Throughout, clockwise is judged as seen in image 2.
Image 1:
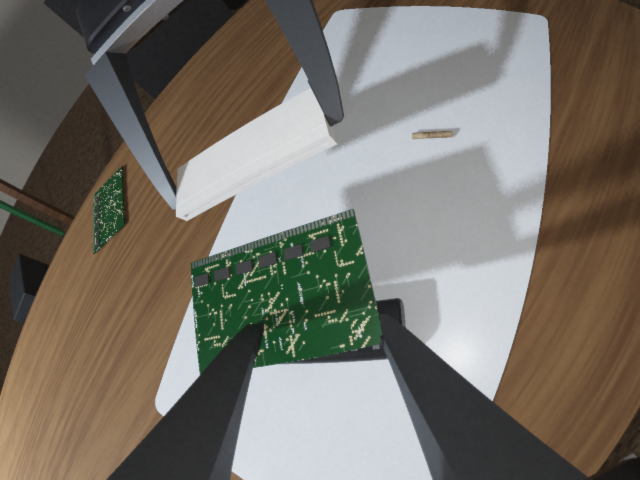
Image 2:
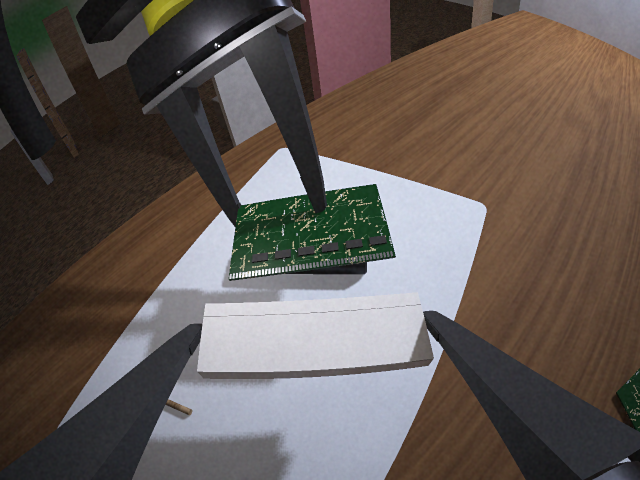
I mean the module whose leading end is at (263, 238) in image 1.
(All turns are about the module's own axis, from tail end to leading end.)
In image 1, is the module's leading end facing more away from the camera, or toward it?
away

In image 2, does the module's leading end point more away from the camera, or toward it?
toward

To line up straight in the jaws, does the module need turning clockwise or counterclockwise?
counterclockwise
